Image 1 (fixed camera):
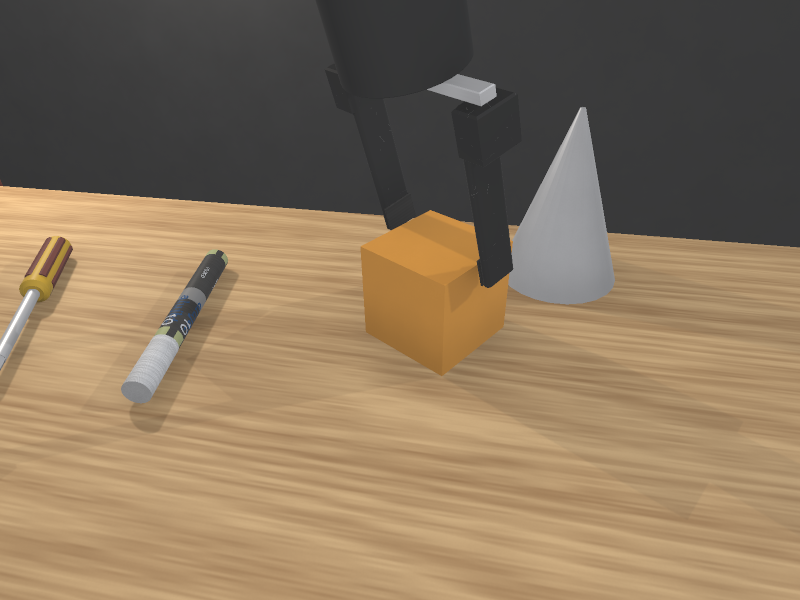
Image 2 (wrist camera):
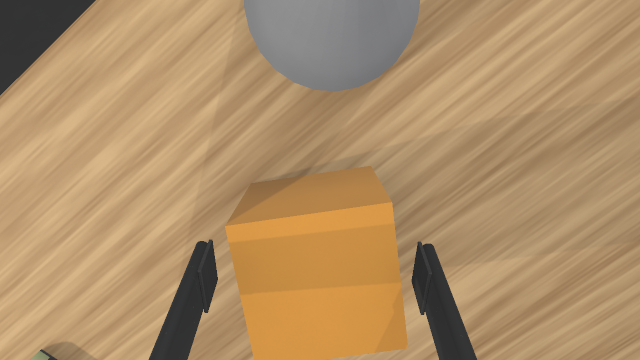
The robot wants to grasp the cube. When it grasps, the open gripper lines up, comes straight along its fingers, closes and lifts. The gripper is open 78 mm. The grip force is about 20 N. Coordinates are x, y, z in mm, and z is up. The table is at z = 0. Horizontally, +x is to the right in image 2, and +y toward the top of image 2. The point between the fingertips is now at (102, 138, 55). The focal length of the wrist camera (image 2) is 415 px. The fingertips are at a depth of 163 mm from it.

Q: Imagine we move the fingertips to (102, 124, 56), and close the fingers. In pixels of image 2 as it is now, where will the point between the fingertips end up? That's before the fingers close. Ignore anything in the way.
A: (315, 294)

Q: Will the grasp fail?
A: No

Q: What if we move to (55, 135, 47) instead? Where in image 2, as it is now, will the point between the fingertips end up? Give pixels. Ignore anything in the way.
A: (202, 259)

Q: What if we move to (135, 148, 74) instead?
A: (411, 258)

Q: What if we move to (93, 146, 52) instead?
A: (293, 238)

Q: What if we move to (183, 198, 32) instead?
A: (512, 102)

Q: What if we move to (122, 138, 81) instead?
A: (376, 295)

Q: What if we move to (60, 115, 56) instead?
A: (211, 314)
